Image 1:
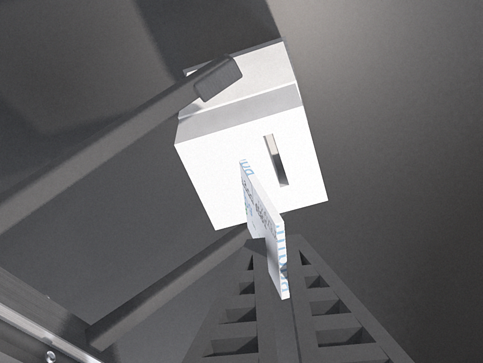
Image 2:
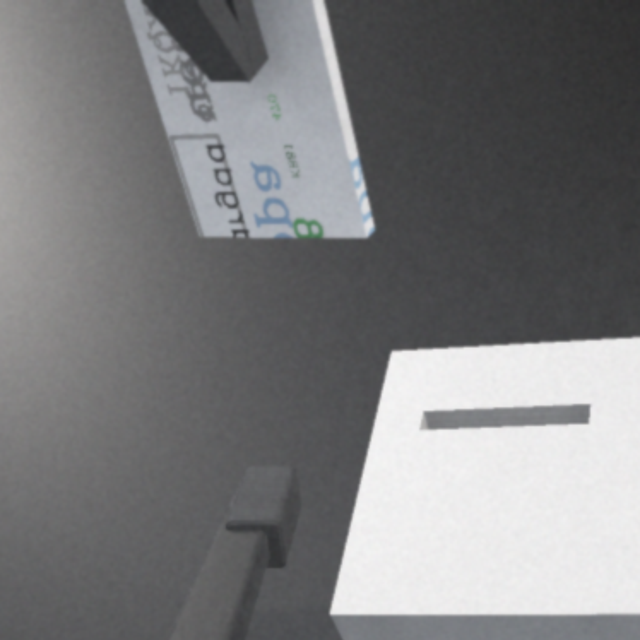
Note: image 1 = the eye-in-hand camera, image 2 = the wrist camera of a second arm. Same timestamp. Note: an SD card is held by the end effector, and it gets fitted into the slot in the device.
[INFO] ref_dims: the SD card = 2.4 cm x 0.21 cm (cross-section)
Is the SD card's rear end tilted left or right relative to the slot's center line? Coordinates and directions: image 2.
right
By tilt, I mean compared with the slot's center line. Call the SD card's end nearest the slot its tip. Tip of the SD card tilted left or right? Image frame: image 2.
Left
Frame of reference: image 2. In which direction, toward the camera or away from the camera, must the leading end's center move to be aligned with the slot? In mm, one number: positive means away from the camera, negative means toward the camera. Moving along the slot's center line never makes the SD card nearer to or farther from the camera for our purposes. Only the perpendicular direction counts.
0.6
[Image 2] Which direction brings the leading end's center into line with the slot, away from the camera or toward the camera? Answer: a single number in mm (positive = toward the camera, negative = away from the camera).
-0.6
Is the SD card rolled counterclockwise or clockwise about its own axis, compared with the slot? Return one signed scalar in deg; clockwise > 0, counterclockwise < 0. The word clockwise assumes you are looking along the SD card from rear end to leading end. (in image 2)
12.1
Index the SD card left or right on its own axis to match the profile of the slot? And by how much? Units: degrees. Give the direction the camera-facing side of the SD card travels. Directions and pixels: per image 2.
12.1° right
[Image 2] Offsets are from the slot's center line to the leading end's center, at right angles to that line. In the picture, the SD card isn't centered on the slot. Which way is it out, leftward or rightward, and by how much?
Leftward, 21.0 mm
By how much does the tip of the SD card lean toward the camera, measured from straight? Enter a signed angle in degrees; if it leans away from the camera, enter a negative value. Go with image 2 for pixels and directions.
13.7°
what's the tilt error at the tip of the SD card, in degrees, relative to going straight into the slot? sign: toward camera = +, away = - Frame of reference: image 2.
+13.7°
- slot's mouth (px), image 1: [276, 161]
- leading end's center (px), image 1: [246, 194]
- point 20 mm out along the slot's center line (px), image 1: [281, 191]
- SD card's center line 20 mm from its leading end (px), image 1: [267, 233]
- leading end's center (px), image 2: [284, 234]
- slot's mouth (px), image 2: [504, 417]
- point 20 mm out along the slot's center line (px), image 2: [480, 318]
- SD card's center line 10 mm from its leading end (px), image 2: [263, 155]
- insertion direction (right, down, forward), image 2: [0.19, 0.62, 0.76]
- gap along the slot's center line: 42.5 mm
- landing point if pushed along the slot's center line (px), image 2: [372, 461]
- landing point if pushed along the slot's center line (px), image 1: [242, 126]
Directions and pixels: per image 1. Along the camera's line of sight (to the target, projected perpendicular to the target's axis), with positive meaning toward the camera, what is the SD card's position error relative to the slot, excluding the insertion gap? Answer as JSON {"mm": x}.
{"mm": 17.5}
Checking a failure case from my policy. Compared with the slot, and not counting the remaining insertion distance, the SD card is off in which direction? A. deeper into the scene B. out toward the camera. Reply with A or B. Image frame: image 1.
B
